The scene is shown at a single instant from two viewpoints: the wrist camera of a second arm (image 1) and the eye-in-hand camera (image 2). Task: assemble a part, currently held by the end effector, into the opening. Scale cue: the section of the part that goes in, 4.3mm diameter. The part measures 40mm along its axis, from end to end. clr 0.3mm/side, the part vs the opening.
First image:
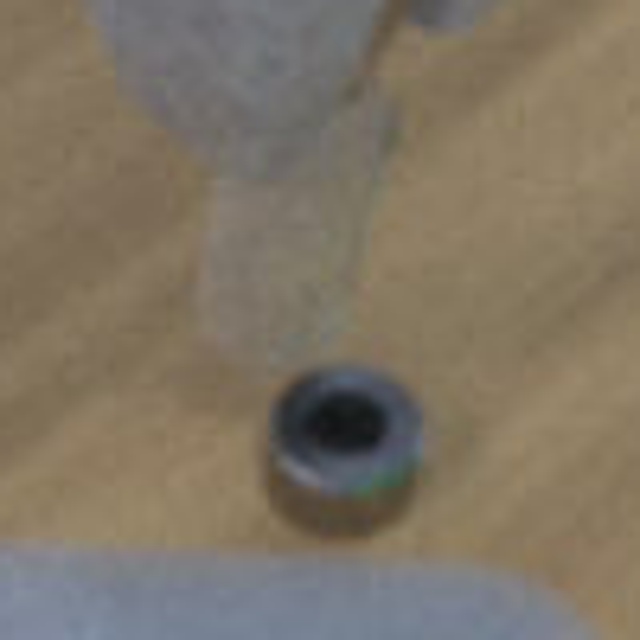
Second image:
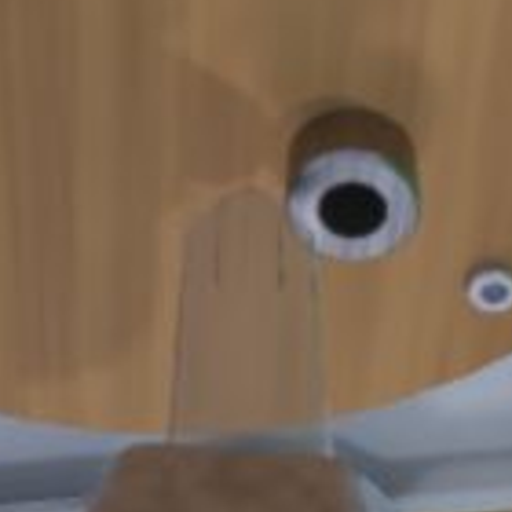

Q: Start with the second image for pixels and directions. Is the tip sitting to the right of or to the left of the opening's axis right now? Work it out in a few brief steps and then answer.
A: Tip at (249, 206), opening at (352, 210)
Gap along the axis ≈ 0.3 mm
Pushed straight in, it lands at (249, 204)
Its miss has a component of 103.4 px left
Scale that way ≈ 14.37 px/mm
Offset = 103.4 / 14.37 = 7.2 mm
Answer: Left
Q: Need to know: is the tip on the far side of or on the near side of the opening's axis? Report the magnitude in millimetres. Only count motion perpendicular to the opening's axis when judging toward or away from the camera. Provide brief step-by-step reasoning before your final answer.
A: The second image: tip at (249, 206), opening at (352, 210)
The first image: tip at (261, 350), opening at (348, 423)
Let g be the gap along the axis, d the offset away from the second image's camera, and s the offset to the right in the second image
s ≈ -7.2 mm
In the second image it looks -0.3 mm out along the axis: 0.61 g + 0.79 d + 0.06 s = -0.3
In the first image it looks 3.5 mm out along the axis: 0.56 g - 0.69 d - 0.46 s = 3.5
Solving: g = 0.3 mm, d = 0.0 mm
Answer: 0.0 mm
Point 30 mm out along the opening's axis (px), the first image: (405, 105)
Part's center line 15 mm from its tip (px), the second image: (248, 364)
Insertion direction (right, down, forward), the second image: [0.09, -0.46, 0.89]
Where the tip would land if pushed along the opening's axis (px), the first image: (261, 353)
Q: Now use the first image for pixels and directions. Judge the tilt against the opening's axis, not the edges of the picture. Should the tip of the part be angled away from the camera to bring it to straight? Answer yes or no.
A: no
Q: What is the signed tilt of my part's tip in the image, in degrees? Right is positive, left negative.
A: -3°
